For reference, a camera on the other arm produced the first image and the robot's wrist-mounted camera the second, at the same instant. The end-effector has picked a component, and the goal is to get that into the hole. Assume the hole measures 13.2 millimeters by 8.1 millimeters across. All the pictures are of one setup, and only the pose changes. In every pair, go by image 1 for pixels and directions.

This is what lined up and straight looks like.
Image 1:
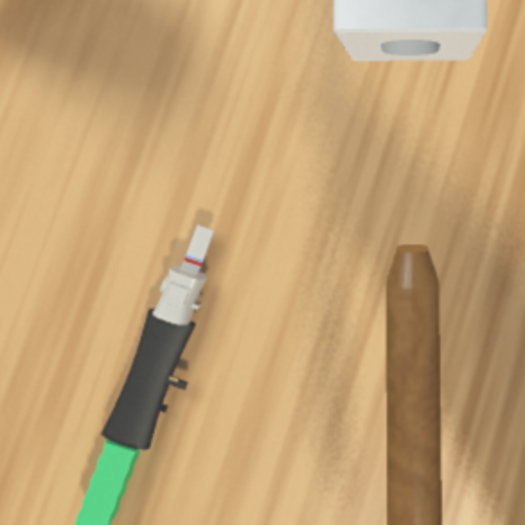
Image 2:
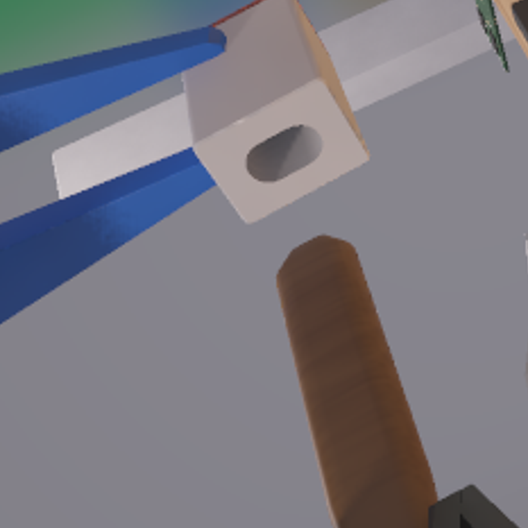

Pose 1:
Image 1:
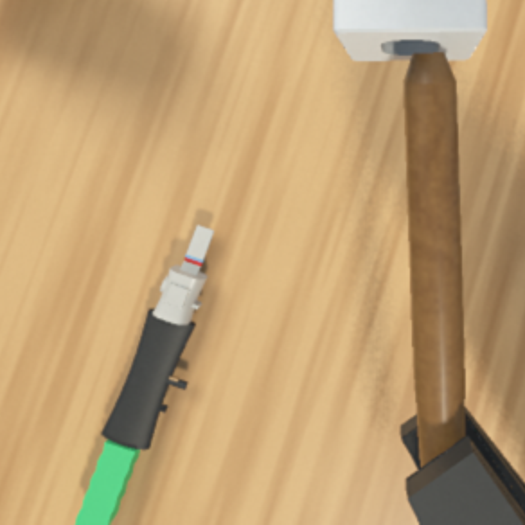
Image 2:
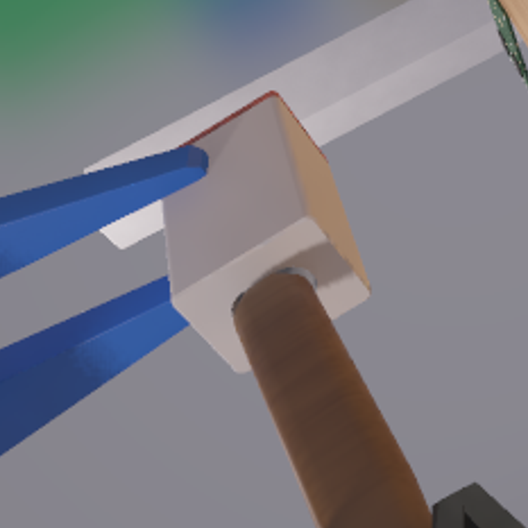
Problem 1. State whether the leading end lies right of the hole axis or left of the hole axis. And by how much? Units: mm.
Right, 2 mm

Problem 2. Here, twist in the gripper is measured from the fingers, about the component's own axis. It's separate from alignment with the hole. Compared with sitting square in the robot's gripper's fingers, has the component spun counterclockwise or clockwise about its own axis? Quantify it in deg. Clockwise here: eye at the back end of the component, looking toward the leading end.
0 degrees

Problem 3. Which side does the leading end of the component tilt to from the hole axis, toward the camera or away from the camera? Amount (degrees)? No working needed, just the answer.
Toward, 9 degrees
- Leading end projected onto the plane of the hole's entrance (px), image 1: [428, 48]

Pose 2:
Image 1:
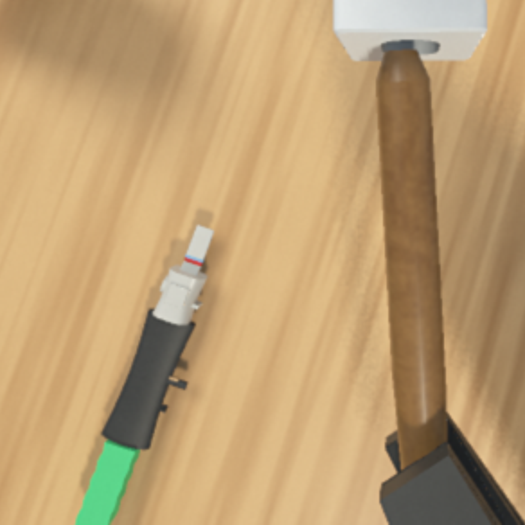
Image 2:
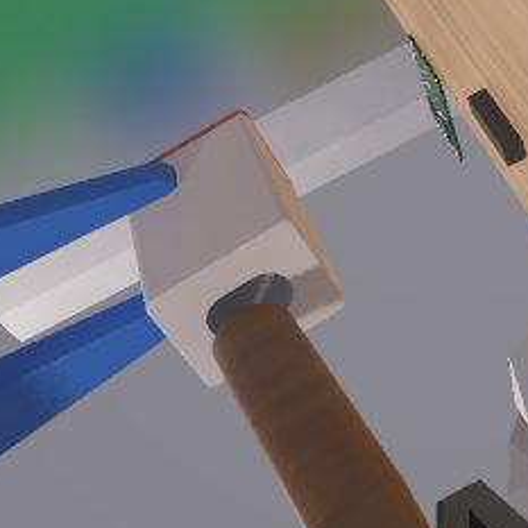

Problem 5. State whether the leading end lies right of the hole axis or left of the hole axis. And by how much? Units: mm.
Left, 1 mm

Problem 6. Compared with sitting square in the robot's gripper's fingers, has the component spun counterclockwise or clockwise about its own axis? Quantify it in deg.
Clockwise, 6 degrees

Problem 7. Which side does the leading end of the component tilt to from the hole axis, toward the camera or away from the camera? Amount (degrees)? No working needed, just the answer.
Toward, 8 degrees
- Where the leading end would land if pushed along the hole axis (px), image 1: [400, 46]

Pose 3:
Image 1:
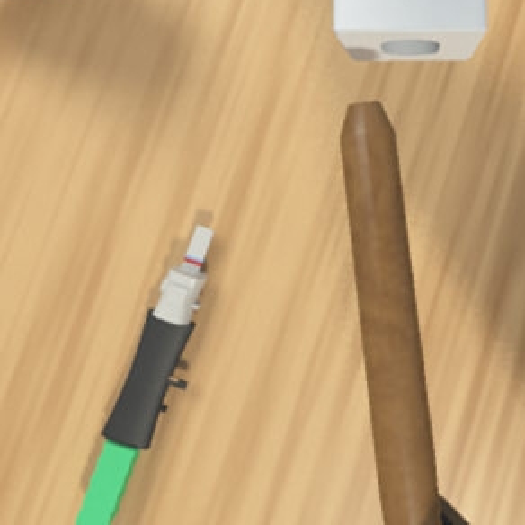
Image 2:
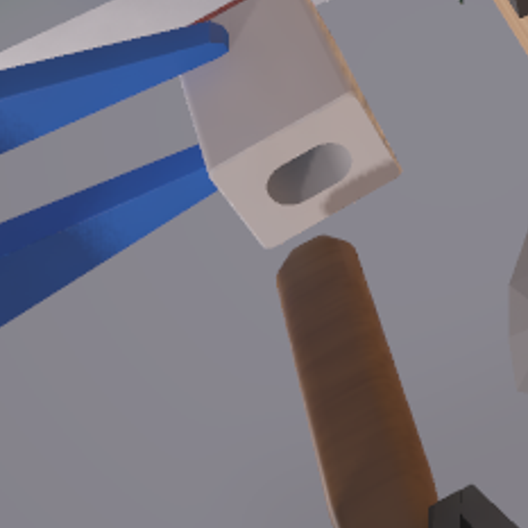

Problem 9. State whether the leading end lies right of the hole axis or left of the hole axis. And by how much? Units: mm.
Left, 6 mm

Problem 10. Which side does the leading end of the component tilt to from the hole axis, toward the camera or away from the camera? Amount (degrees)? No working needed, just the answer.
Away, 2 degrees
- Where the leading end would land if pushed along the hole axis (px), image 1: [364, 42]

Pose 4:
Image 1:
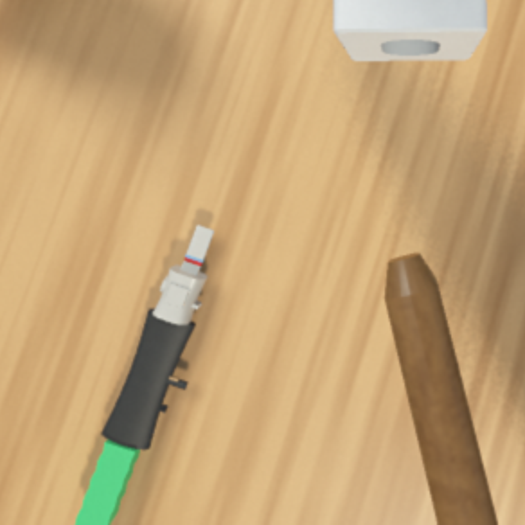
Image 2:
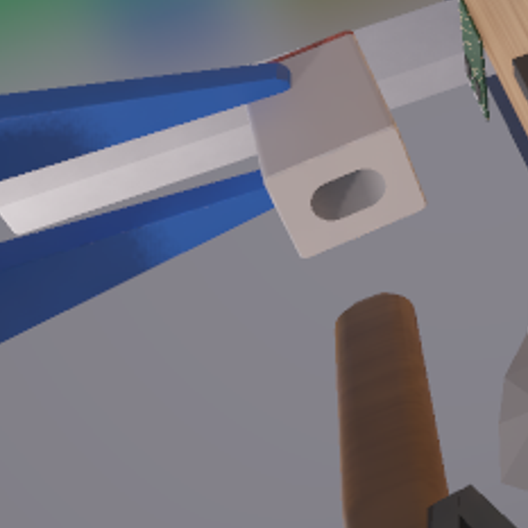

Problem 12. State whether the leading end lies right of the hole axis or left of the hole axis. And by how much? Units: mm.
Left, 1 mm

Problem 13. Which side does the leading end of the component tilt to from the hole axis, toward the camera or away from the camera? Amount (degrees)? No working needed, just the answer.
Away, 5 degrees
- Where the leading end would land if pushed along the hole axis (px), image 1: [402, 45]

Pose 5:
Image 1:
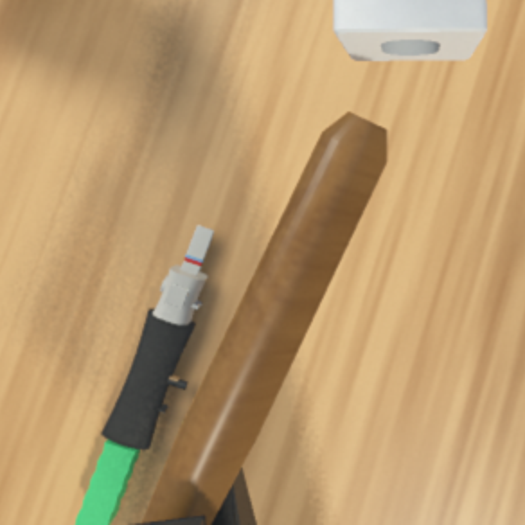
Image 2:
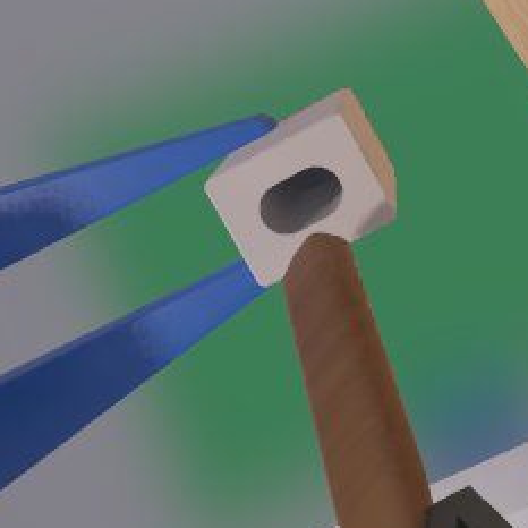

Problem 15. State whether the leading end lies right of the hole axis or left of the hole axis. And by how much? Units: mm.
Left, 6 mm

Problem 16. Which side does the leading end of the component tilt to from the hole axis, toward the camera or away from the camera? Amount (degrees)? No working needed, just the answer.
Toward, 2 degrees
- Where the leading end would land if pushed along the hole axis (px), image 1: [368, 47]
